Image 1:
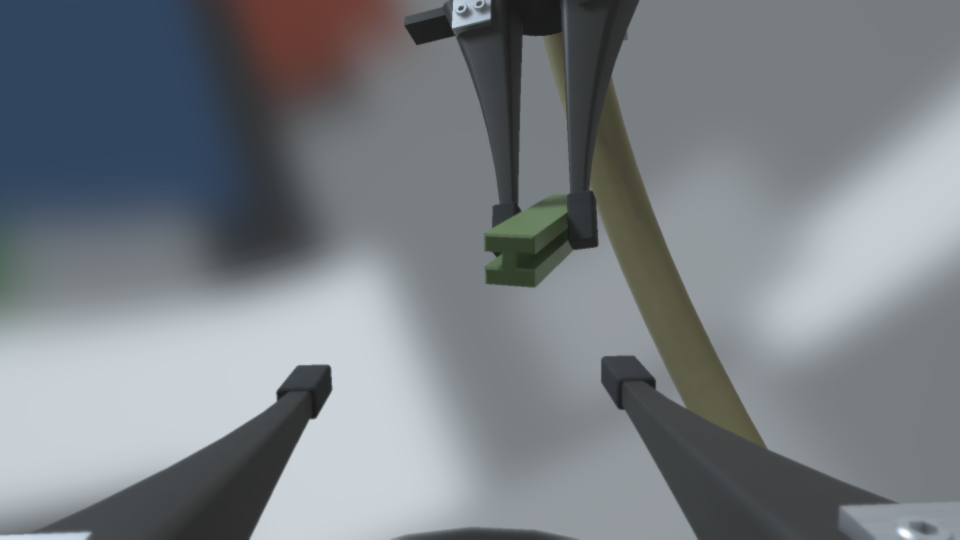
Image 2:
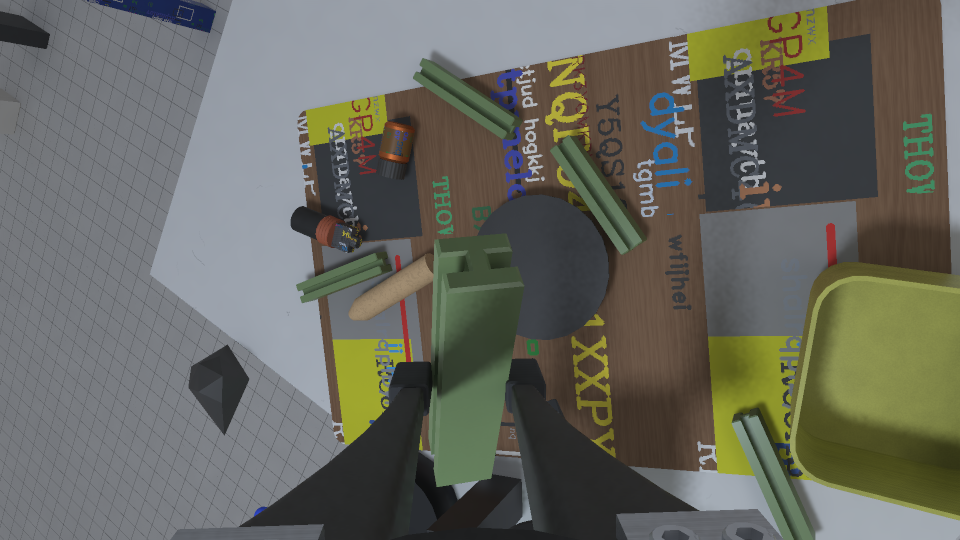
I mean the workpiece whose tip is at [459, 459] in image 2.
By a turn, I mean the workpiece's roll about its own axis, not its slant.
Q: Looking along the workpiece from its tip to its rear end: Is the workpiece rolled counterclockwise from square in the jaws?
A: No
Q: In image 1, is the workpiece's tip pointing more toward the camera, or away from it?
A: Toward
